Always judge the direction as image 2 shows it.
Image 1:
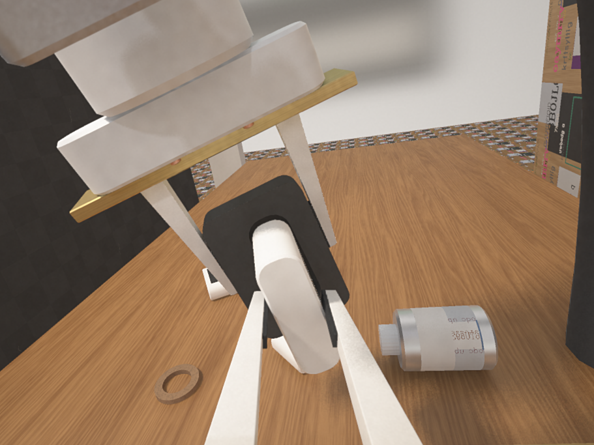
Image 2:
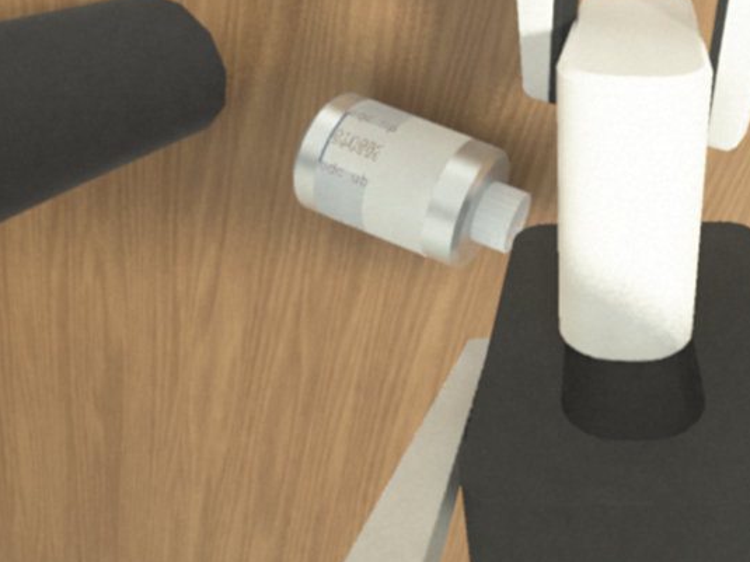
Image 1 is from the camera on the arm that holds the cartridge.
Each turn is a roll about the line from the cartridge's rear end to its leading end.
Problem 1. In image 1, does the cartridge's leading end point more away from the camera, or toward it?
Away
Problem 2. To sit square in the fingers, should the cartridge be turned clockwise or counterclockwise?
Clockwise
